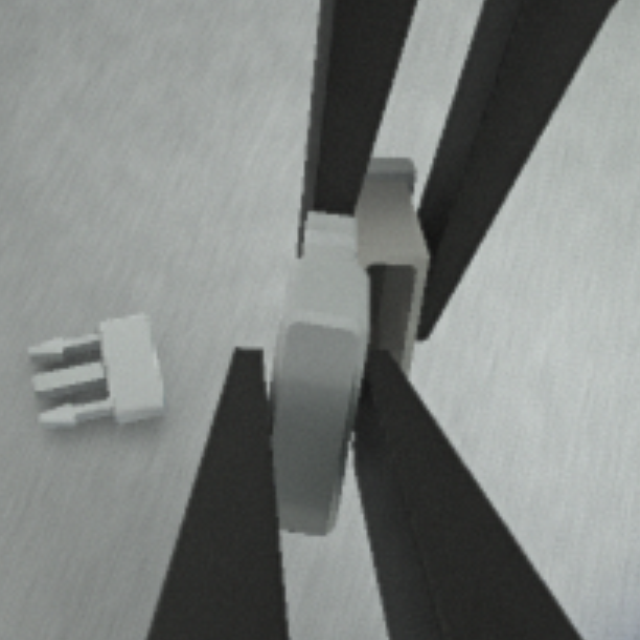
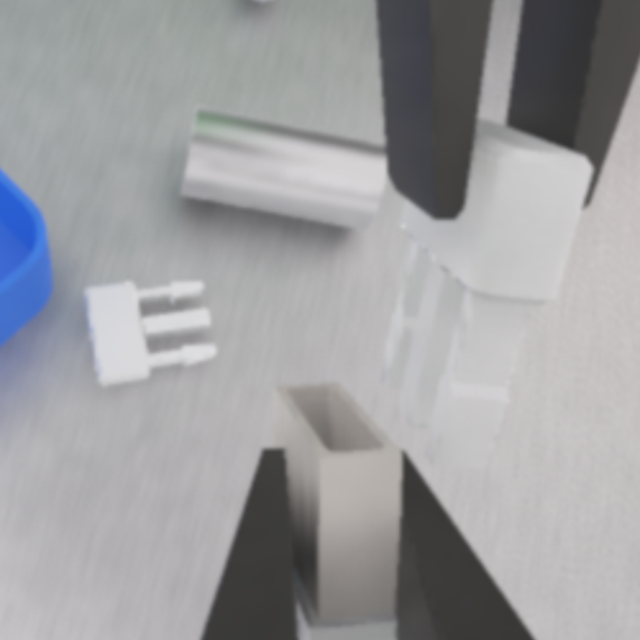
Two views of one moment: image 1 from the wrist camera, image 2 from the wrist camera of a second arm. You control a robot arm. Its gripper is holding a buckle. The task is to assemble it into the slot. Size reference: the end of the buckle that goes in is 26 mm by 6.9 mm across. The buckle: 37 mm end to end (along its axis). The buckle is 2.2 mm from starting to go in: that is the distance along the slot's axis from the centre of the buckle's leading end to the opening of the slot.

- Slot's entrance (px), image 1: (381, 337)
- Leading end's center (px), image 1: (321, 288)
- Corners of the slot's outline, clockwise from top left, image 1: (366, 263), (418, 265), (394, 405), (347, 403)
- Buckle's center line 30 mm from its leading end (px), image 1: (310, 401)
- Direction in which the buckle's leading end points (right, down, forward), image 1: [0.18, -0.39, 0.90]
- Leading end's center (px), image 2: (427, 420)
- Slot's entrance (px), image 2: (330, 415)
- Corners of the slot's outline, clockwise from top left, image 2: (284, 388), (332, 385), (387, 448), (328, 452)
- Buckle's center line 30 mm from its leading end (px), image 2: (485, 189)
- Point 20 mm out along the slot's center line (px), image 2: (332, 272)
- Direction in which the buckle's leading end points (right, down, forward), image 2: [-0.14, 0.93, 0.35]
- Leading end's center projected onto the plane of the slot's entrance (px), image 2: (427, 436)
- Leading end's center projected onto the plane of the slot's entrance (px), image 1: (320, 279)

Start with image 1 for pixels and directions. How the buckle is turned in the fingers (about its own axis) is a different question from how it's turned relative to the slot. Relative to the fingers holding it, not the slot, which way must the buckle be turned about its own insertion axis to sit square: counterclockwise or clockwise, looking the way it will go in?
Counterclockwise

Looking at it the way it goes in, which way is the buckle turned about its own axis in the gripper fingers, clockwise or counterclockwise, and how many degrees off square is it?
5° clockwise

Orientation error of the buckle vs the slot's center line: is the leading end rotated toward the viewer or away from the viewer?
Away

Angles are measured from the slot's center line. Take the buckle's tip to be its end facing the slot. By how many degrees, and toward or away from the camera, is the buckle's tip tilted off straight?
10 degrees, away from the camera.

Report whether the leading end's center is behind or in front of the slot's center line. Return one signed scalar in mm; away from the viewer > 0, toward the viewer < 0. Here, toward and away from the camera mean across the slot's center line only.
-12.3

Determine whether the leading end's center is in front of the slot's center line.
Yes

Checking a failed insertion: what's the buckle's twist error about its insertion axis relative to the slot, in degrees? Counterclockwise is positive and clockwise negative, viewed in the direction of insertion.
-3°

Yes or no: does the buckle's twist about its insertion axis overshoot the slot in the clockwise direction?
Yes

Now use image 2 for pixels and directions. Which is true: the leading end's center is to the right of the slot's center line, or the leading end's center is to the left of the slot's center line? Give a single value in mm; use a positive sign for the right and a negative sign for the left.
12.7
